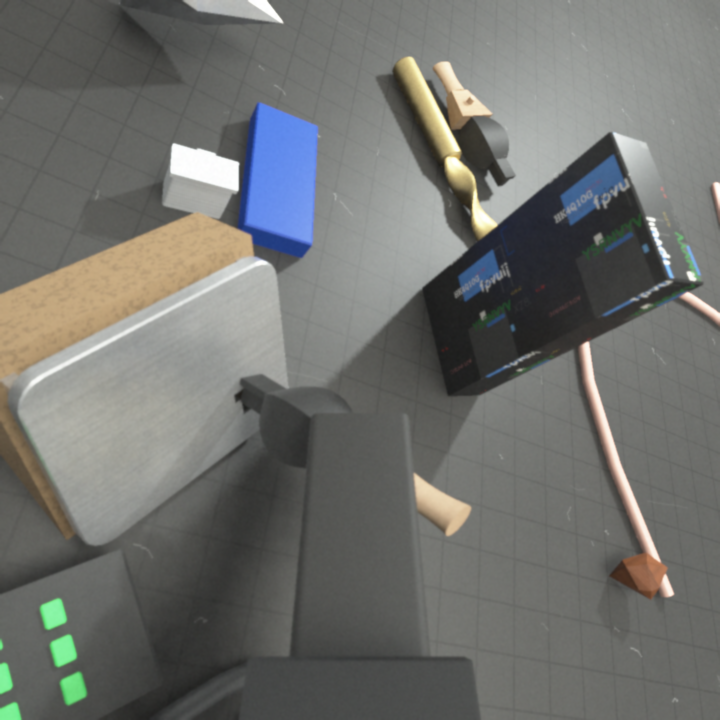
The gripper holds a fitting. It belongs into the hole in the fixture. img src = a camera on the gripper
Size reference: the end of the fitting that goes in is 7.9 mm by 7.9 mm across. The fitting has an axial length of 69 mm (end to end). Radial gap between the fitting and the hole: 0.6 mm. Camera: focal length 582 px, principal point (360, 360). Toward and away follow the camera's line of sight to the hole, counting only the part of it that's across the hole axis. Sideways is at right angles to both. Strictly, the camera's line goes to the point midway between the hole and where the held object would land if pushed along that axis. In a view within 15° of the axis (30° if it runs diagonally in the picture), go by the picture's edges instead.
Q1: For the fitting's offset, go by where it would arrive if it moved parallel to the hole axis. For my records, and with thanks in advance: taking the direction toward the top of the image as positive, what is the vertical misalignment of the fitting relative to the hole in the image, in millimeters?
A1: +2.4 mm
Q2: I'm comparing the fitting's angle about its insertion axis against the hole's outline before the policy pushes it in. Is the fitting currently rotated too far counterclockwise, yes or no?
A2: No.
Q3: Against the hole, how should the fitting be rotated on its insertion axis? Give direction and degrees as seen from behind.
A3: Anticlockwise 25°
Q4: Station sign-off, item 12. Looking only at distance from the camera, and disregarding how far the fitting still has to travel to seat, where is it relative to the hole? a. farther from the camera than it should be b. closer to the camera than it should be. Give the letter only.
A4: b
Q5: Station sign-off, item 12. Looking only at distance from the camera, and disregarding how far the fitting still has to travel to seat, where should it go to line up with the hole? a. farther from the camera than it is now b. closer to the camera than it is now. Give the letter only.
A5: a
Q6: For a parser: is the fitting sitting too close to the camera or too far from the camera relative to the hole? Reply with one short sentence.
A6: It is too close to the camera.
